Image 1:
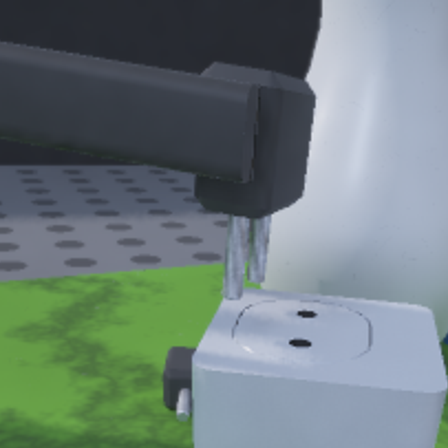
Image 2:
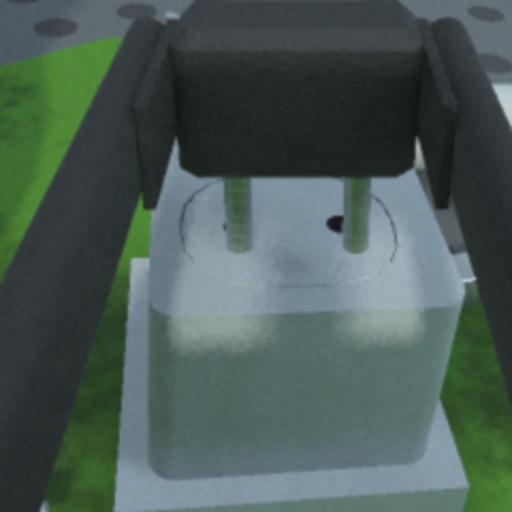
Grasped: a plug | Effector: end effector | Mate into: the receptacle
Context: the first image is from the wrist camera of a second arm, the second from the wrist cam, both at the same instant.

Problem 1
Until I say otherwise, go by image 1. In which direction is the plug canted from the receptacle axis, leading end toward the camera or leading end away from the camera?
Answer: Toward
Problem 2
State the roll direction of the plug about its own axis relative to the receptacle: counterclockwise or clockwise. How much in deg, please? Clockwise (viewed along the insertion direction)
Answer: 8° clockwise
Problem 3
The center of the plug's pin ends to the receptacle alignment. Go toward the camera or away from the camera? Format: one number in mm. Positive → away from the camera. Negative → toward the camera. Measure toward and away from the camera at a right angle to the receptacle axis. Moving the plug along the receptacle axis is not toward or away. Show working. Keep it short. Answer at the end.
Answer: Image 1: leading end at [244, 289], receptacle at [303, 328]
Image 2: leading end at [297, 247], receptacle at [289, 225]
Let g be the gap along the axis, d the offset away from image 1's camera, and s the offset to the right in image 1
s ≈ -14.2 mm
In image 1 it looks 7.4 mm out along the axis: 0.94 g + 0.35 d + 0.02 s = 7.4
In image 2 it looks 1.8 mm across the axis (right is positive): -0.96 d - 0.28 s = 1.8
Solving: g = 7.3 mm, d = 2.3 mm
Answer: -2.3
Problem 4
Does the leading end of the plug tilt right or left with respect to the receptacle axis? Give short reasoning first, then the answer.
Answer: Leading end at [244, 289]
30 mm back along its center line: [258, 139]
If it were straight, that would be at [247, 139]
The difference has a component of 10.4 px right
At about 4.94 px/mm, that's 10.4 / 4.94 = 2.1 mm
Its back end leans asin(2.1 / 30) = 4° that way, so its leading end points left
Answer: Left
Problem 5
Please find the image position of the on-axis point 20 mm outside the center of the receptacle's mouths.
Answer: [311, 237]
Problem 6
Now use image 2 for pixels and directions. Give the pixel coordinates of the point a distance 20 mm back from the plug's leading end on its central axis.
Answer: [297, 142]
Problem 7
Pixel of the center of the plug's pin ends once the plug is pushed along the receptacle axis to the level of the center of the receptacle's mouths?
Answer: [294, 281]
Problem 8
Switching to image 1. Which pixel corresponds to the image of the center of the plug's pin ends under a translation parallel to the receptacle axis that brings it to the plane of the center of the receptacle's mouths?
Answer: [243, 320]
